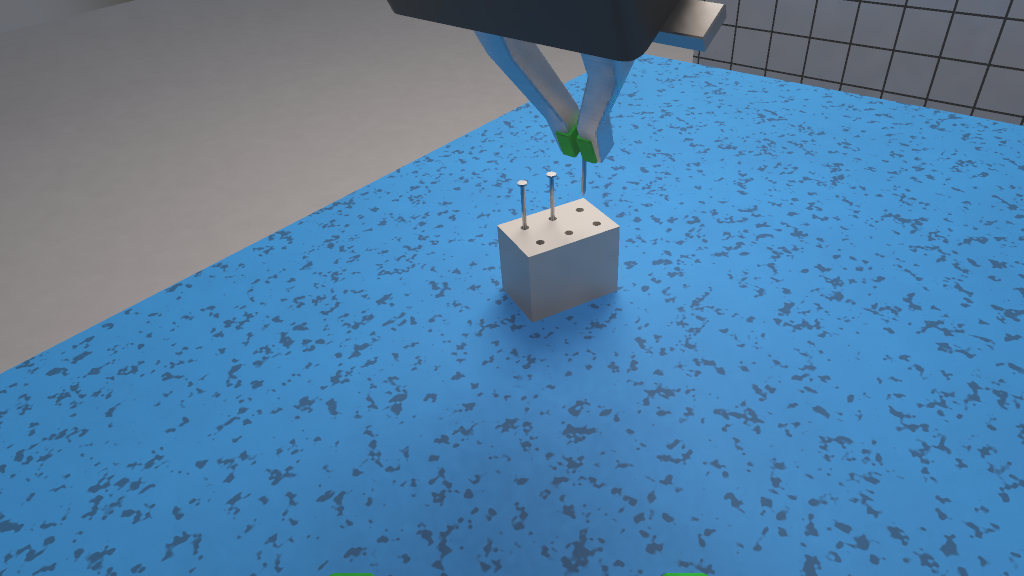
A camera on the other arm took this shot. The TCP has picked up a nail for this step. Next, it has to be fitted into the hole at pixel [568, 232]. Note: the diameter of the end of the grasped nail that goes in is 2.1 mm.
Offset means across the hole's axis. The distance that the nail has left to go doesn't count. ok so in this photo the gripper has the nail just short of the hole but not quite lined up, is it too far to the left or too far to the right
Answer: too far to the right
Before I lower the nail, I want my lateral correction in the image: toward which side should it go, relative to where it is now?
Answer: The left.
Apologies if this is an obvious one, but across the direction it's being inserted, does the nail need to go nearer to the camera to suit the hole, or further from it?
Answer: nearer
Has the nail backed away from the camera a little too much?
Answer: Yes
